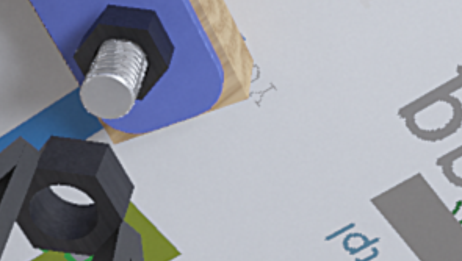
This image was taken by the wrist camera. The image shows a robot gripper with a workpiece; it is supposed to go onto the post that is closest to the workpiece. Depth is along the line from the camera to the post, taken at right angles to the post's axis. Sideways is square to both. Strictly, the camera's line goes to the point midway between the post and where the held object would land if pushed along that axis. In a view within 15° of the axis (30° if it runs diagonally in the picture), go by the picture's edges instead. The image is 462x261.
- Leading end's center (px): [79, 178]
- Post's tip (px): [106, 97]
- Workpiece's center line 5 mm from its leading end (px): [70, 198]
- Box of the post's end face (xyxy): [80, 74, 133, 119]
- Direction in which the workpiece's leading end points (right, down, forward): [0.03, -0.41, 0.91]
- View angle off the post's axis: 34.9°
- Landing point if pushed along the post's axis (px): [104, 114]
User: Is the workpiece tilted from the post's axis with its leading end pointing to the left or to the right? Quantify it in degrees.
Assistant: 1.4° right
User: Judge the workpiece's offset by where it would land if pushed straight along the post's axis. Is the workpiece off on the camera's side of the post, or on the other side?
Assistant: the other side
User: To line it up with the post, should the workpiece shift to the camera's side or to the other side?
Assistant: the camera's side
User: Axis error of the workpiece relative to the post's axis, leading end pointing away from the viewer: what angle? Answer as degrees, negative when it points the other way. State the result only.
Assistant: -1.7
